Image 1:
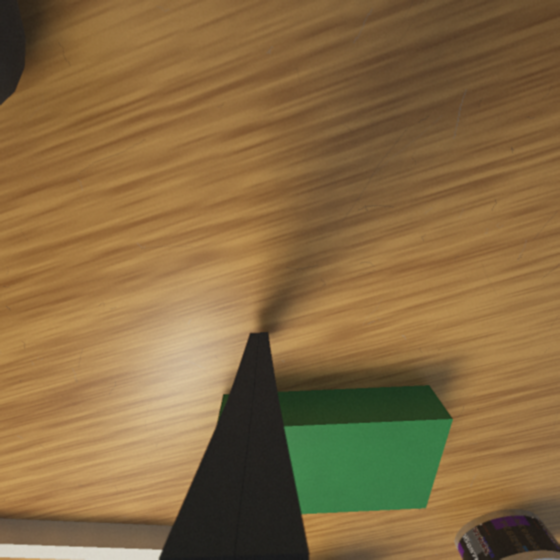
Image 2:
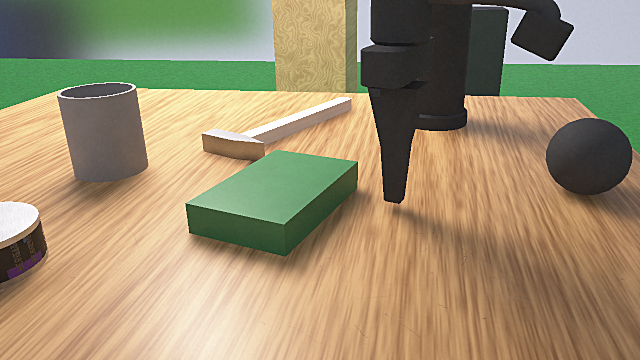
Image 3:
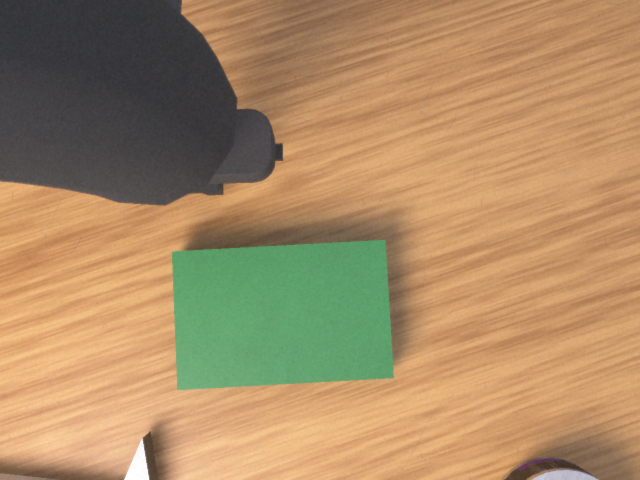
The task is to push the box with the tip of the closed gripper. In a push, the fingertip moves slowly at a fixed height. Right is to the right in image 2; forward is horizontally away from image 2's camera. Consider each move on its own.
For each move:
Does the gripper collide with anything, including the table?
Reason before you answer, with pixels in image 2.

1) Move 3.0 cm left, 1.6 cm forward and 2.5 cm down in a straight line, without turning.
Path of the gripper's tip: (394, 200) to (360, 217)
Height above the table: 0.6 cm to -1.8 cm
After 1.2 cm, a finger hits the table at (375, 206).
Answer: Yes

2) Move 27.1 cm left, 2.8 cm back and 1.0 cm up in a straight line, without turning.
Path of the gripper's tip: (394, 200) to (85, 209)
Height above the table: 0.6 cm to 1.7 cm
After 4.6 cm, a finger hits the box at (331, 183).
Answer: Yes

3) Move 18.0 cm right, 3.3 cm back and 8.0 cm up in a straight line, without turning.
Path of the gripper's tip: (394, 200) to (630, 122)
Height above the table: 0.6 cm to 8.6 cm
Nothing is in the way.
Answer: No

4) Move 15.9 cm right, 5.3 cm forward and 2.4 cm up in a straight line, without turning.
Path of the gripper's tip: (394, 200) to (548, 153)
Height above the table: 0.6 cm to 3.1 cm
After 15.6 cm, a finger hits the ball at (546, 150).
Answer: Yes
